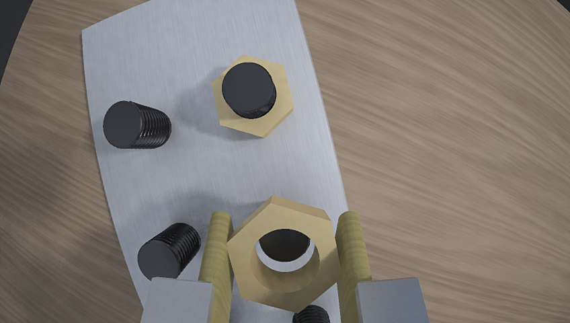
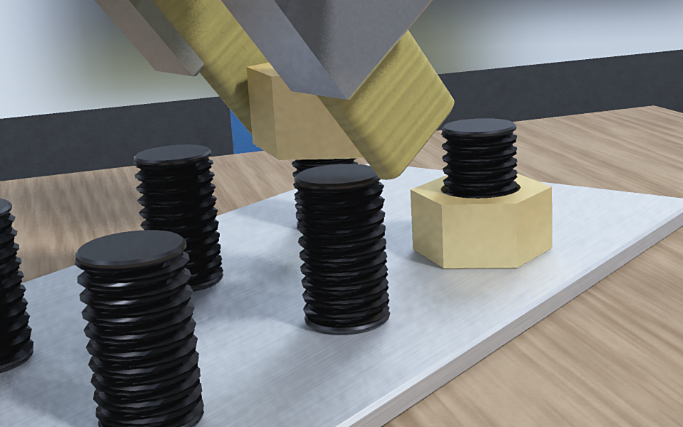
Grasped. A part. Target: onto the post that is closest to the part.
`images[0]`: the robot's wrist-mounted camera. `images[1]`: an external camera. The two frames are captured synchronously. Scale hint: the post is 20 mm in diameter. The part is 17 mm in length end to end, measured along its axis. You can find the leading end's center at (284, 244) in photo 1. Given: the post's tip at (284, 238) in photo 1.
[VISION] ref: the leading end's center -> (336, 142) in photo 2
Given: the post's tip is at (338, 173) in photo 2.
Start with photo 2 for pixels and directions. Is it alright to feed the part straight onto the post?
Yes. It's lined up and straight, so guide it straight on.
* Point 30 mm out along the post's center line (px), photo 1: (284, 269)
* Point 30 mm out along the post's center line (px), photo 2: (329, 34)
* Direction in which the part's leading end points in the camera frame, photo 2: [0.06, 0.96, 0.27]
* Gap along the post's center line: 6.9 mm
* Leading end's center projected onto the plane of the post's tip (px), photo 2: (338, 173)
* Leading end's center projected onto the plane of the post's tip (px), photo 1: (284, 239)
